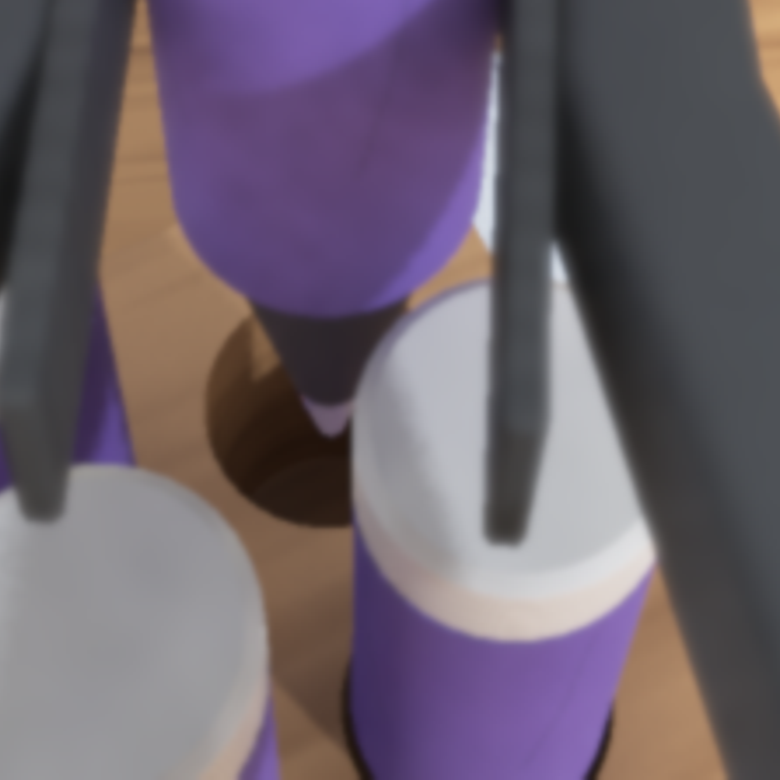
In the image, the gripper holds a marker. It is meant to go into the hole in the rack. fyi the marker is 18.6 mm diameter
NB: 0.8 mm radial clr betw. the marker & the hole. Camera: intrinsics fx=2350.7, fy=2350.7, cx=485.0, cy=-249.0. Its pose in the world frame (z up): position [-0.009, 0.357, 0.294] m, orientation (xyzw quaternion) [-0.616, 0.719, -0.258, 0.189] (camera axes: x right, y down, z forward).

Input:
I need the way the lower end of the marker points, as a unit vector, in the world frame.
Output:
[0.00, 0.00, -1.00]

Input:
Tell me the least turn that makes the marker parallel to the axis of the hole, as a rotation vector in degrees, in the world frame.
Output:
[0, 0, 0]

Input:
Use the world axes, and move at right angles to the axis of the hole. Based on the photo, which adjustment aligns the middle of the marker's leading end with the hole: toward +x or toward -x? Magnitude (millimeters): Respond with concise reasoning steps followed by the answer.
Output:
Move to the right ≈ 0.0 mm, along [-0.11, -0.99, 0.00]
Move further from the camera ≈ 7.2 mm, along [0.99, -0.11, 0.00]
x: 0.0 × -0.11 + 7.2 × 0.99 = 7.1 mm
Answer: +x, 7.1 mm

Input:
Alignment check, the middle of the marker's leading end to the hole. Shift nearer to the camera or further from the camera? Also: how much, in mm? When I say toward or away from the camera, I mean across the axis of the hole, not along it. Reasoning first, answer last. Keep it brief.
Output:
Lower end at (331,422), hole at (331,402)
Gap along the axis ≈ 14.2 mm
Pushed straight in, it lands at (332,491)
Its miss has a component of 89.3 px nearer to the camera
Scale that way ≈ 12.36 px/mm
Offset = 89.3 / 12.36 = 7.2 mm
Answer: Further, 7.2 mm

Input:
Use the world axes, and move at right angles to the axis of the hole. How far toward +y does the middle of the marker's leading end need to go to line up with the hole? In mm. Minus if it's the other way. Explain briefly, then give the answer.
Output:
Move to the right ≈ 0.0 mm, along [-0.11, -0.99, 0.00]
Move further from the camera ≈ 7.2 mm, along [0.99, -0.11, 0.00]
y: 0.0 × -0.99 + 7.2 × -0.11 = -0.8 mm
Answer: -0.8

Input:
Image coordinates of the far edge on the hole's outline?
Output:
(329,284)

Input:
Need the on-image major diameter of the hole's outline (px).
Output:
255 px

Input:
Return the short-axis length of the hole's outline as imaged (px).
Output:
242 px

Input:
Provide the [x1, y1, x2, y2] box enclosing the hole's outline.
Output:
[203, 284, 457, 528]

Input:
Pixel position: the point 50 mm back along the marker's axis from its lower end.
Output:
(325,85)

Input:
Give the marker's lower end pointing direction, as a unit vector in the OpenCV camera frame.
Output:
[-0.05, 0.61, 0.79]

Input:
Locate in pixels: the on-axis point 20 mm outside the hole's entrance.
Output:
(329,296)

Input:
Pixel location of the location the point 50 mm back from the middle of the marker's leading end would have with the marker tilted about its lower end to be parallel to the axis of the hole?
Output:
(325,85)

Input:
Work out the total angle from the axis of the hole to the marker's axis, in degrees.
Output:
0°
